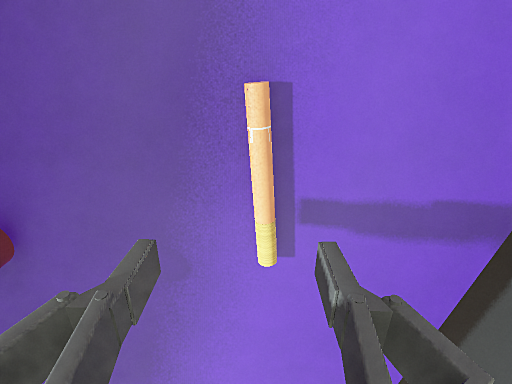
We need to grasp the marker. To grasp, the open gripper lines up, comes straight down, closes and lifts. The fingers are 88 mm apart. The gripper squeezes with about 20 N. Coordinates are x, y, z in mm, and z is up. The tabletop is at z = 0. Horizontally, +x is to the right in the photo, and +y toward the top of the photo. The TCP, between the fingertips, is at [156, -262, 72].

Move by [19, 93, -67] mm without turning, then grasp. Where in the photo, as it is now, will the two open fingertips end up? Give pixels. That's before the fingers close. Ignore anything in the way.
[200, 72] and [338, 74]

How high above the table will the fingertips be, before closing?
5 mm

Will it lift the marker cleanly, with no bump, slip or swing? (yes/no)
yes
